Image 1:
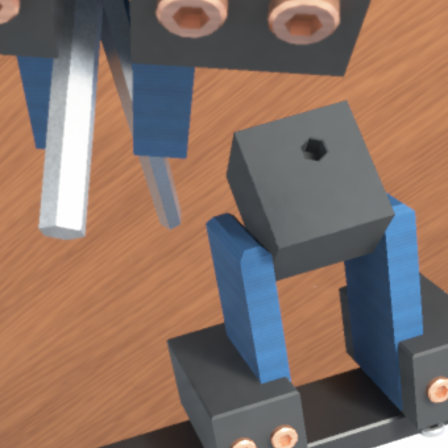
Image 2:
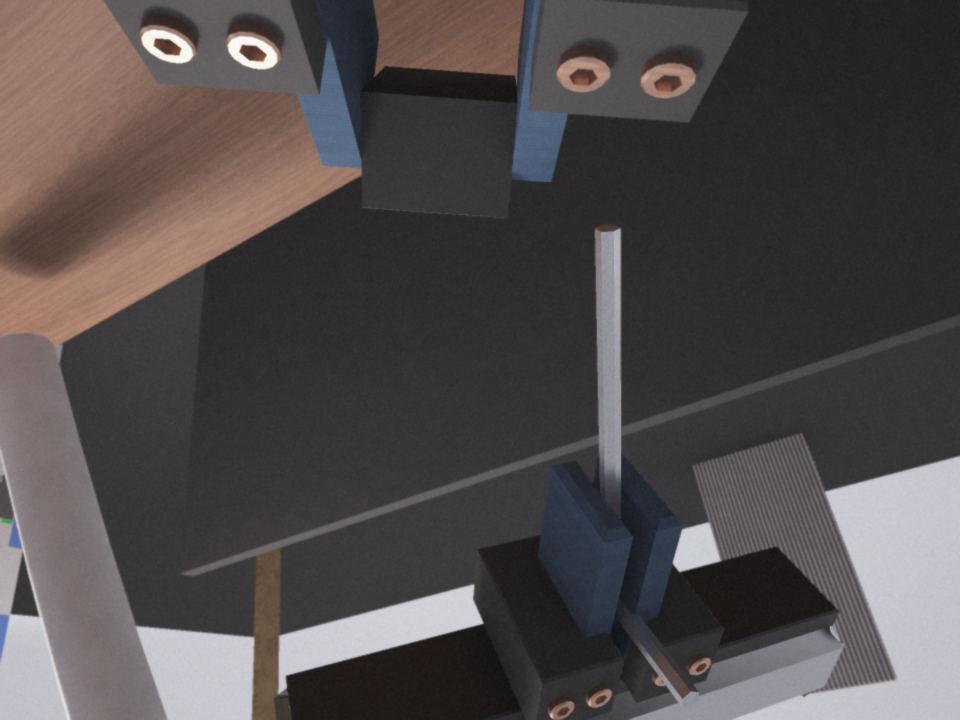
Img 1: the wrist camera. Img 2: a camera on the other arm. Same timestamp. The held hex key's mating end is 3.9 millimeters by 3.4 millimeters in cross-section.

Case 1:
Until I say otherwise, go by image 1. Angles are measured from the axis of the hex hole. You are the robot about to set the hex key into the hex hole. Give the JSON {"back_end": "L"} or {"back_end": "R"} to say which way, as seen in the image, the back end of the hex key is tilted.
{"back_end": "L"}
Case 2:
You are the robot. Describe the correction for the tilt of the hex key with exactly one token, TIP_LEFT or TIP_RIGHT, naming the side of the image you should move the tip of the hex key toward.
TIP_LEFT
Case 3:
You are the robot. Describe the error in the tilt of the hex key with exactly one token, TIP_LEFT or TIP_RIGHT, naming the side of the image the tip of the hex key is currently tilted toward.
TIP_RIGHT
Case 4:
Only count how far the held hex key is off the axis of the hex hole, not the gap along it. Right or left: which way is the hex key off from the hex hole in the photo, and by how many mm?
Left, 21 mm
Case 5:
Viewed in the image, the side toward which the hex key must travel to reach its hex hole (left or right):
Right
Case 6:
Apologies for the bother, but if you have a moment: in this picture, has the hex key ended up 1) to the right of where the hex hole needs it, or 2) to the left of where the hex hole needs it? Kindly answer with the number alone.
2
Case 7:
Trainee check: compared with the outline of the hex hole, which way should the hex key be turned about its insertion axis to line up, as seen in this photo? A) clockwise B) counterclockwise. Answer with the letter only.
B
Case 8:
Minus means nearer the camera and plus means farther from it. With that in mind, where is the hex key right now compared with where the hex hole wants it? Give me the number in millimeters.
-20 mm
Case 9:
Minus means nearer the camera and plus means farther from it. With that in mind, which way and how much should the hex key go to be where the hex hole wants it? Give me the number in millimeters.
+20 mm
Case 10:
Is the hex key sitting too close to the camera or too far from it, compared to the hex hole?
Too close
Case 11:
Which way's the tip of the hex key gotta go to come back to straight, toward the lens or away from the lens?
Toward
